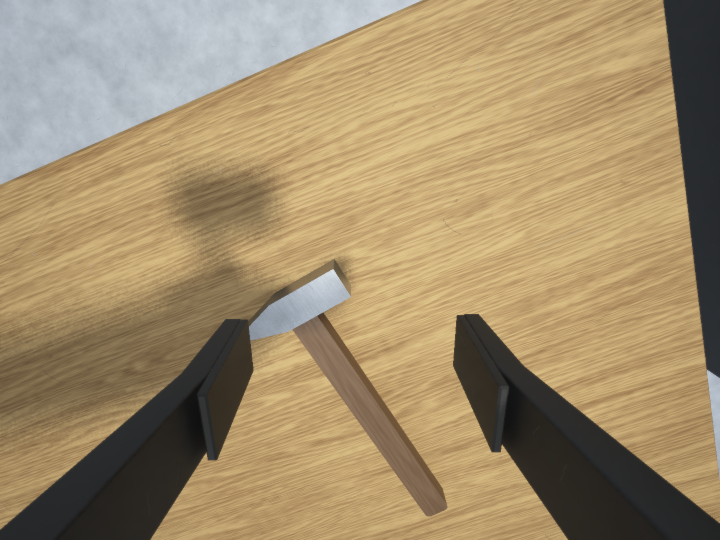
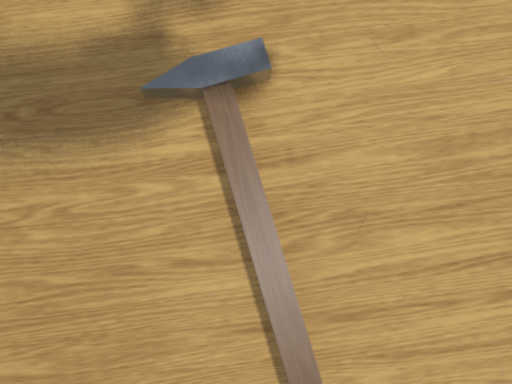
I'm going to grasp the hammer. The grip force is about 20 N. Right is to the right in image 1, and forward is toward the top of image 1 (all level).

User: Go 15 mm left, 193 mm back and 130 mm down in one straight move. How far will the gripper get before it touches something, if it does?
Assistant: All the way
